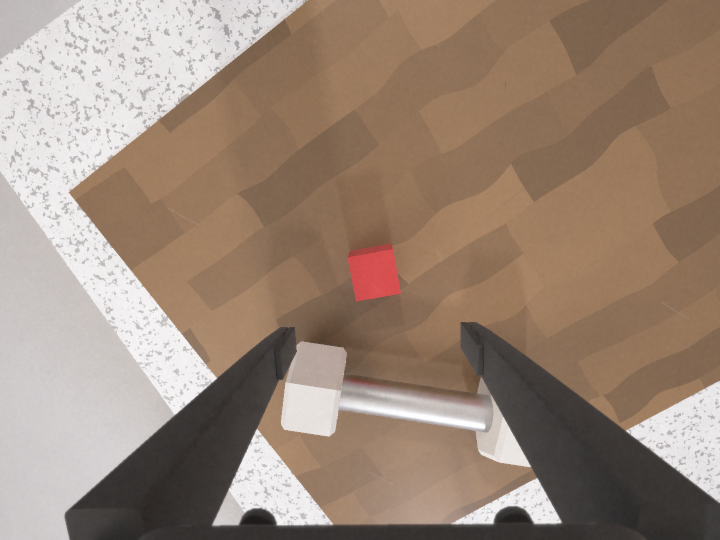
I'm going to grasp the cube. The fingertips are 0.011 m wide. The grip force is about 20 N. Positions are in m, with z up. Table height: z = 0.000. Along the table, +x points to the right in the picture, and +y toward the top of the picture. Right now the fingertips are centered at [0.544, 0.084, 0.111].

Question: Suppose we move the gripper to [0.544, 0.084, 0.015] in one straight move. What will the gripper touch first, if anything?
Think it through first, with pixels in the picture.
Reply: Path of the gripper's tip: [377, 337] to [375, 284]
Height above the table: 0.111 m to 0.015 m
Nothing is in the way.
Answer: Nothing
